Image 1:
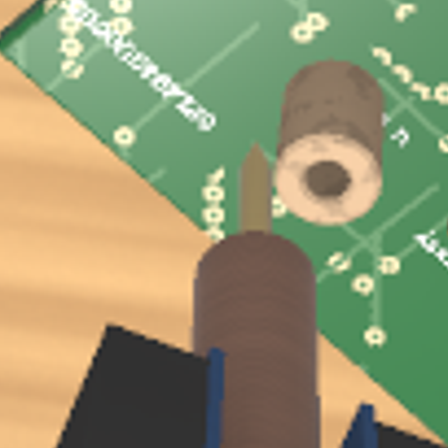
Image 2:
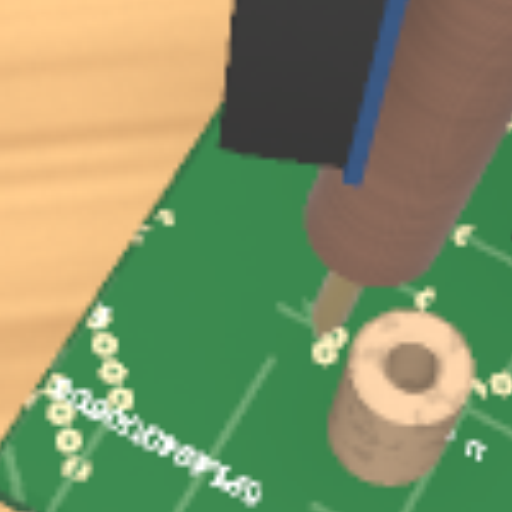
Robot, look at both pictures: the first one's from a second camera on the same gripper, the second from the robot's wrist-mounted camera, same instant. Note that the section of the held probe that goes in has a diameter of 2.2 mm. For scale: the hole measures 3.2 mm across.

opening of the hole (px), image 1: x=327, y=182
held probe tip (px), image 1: x=255, y=143
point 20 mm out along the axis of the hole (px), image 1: x=313, y=362
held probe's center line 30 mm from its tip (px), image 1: x=254, y=435
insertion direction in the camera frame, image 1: [0.08, -0.35, 0.93]
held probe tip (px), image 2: x=318, y=335
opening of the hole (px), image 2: x=412, y=363
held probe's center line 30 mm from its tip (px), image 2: x=435, y=98
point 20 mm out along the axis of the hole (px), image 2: x=470, y=216
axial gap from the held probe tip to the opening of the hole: 0 mm
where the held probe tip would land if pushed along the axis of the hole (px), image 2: x=318, y=336
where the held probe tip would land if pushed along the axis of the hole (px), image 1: x=256, y=142
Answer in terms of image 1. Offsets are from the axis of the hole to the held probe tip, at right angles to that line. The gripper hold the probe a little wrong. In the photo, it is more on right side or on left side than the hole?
Left side
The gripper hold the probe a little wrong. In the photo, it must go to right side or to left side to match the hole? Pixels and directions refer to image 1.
Right side
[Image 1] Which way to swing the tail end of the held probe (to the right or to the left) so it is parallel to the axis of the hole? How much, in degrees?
left, 4.0°
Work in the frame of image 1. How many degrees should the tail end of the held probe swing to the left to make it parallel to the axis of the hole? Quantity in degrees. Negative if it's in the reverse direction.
4.0
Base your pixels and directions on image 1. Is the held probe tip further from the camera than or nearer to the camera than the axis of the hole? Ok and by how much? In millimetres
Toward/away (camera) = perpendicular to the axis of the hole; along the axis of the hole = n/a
nearer, 3 mm
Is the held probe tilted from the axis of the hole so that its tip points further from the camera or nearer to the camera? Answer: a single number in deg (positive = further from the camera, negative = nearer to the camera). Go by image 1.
-1.0
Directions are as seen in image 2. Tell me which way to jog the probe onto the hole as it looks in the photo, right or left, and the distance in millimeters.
Right, 6 millimeters
